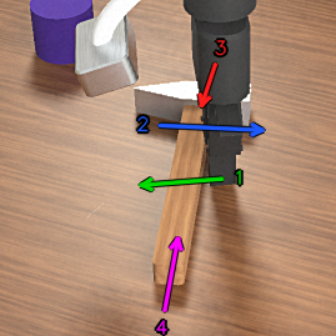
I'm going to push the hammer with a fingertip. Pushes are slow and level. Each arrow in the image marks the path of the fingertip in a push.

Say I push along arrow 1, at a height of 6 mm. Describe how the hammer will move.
It slides, and turns clockwise by about 30° (seen from above).
